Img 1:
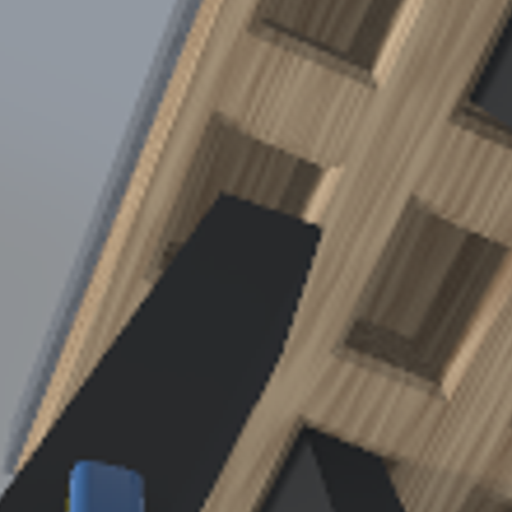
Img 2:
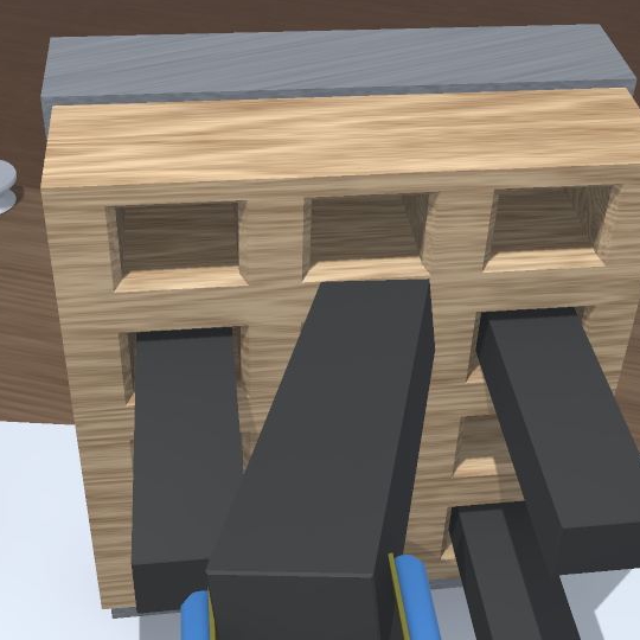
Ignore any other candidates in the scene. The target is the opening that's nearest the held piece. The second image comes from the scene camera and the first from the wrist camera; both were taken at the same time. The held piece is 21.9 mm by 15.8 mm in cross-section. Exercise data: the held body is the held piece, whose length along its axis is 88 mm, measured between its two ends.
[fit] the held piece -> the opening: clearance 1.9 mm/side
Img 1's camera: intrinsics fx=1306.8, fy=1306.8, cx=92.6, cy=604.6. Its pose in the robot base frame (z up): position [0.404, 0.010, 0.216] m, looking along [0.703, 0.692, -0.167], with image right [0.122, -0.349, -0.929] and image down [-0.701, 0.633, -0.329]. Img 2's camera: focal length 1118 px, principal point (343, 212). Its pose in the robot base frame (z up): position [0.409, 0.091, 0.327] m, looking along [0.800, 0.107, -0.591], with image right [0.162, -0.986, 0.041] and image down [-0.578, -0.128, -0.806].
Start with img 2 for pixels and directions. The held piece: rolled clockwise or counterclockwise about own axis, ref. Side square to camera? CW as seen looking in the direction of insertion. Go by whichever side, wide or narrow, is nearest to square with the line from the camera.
Counterclockwise

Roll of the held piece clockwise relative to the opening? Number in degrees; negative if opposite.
-8

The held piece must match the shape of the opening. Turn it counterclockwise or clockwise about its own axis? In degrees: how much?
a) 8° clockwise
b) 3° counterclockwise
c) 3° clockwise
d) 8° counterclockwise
a

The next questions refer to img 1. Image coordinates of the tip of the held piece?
(253, 275)

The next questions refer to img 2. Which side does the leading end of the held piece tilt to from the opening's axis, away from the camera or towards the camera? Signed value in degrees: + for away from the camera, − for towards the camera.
18

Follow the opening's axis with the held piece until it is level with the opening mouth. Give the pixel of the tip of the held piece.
(360, 240)

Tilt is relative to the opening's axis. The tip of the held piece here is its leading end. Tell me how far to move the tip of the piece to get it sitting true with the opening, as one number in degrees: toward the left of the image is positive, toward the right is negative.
13°

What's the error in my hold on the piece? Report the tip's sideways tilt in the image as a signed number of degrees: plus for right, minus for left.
13°

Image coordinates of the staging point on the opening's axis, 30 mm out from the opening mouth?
(392, 330)

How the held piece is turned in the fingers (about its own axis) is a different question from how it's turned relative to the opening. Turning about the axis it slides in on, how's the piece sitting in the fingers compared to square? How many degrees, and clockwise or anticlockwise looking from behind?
2 degrees clockwise

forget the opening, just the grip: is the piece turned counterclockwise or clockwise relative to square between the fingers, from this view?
clockwise

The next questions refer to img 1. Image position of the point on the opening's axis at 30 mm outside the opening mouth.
(258, 271)

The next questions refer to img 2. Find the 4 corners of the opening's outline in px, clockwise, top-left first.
(312, 204), (430, 199), (423, 269), (310, 275)

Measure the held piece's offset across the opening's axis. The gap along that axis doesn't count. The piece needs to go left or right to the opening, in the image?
Right

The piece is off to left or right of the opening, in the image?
Left

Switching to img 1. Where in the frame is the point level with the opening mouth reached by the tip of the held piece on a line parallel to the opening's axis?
(239, 235)

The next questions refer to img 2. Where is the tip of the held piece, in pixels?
(378, 315)

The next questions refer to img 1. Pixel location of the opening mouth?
(241, 223)

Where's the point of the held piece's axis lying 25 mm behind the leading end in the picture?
(206, 353)

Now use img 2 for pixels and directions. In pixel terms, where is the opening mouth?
(369, 237)

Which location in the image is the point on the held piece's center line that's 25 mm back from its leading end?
(361, 377)
